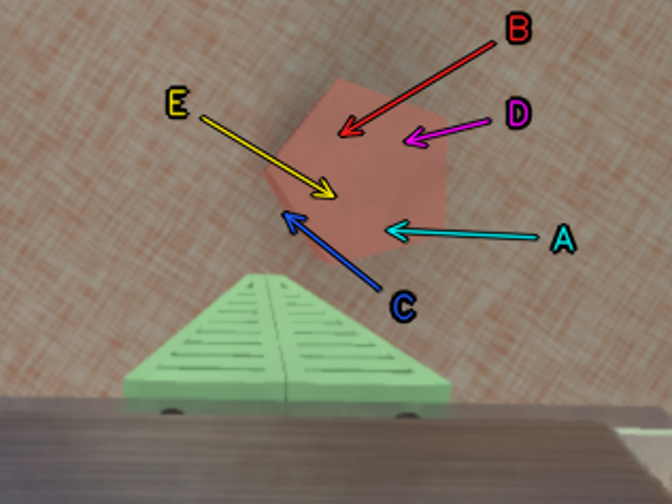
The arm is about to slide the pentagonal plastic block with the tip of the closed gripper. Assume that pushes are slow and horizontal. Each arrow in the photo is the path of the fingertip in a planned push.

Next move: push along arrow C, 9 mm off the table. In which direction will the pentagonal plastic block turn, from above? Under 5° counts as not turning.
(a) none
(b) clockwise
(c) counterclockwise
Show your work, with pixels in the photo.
The push goes from (378, 288) to (285, 214).
In the photo, it goes mostly left.
The center of mass is at (355, 174).
The push's line passes below the center of mass.
Pushing left, below the center of mass, turns it clockwise.
Answer: b
